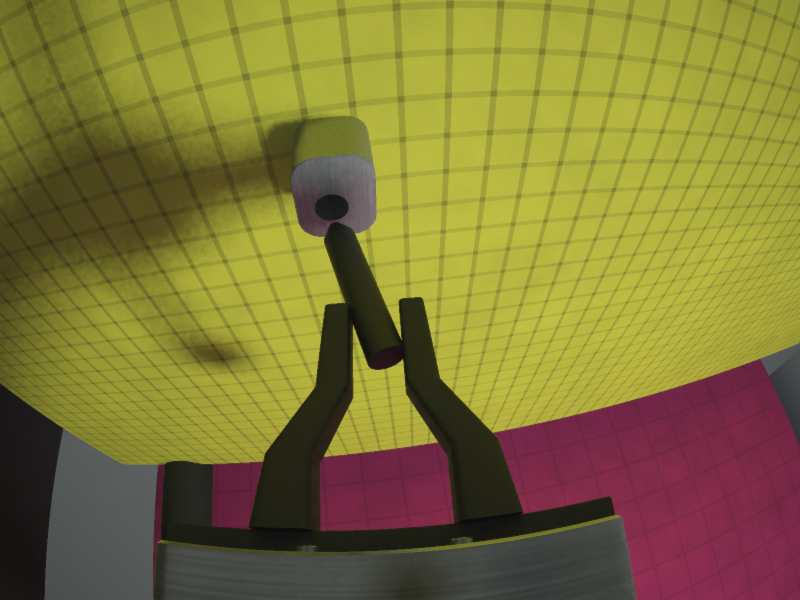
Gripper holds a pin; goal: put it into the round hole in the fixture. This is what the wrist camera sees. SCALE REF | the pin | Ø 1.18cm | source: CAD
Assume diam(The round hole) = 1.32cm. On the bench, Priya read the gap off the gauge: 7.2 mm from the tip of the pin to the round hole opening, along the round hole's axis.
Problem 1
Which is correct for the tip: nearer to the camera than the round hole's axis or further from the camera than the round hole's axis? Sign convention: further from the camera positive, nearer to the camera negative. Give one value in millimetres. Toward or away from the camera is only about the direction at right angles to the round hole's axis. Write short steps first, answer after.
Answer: Tip at (334, 226), round hole at (331, 207)
Gap along the axis ≈ 7.2 mm
Pushed straight in, it lands at (334, 214)
Its miss has a component of 6.3 px further from the camera
Scale that way ≈ 1.98 px/mm
Offset = 6.3 / 1.98 = 3.2 mm
So: +3.2
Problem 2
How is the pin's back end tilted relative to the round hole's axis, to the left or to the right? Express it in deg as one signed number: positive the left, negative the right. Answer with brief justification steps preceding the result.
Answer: Tip at (334, 226)
50 mm back along its center line: (376, 331)
If it were straight, that would be at (341, 339)
The difference has a component of 34.6 px to the right
At about 3.33 px/mm, that's 34.6 / 3.33 = 10.4 mm
Its back end leans asin(10.4 / 50) = 12° that way, so its tip points to the left
So: -12
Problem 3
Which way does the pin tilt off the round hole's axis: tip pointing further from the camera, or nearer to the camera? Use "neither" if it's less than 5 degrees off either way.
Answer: neither
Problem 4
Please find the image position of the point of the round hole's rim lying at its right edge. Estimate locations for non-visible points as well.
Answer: (348, 206)
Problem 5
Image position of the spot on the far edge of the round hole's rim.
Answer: (332, 220)
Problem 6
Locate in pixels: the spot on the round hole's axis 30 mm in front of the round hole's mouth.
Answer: (334, 265)
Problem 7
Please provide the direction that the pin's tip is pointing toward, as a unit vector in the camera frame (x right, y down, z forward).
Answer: [-0.33, -0.73, 0.60]
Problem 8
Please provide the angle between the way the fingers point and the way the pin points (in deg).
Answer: 16
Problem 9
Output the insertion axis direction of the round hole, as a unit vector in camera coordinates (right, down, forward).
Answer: [-0.12, -0.78, 0.62]
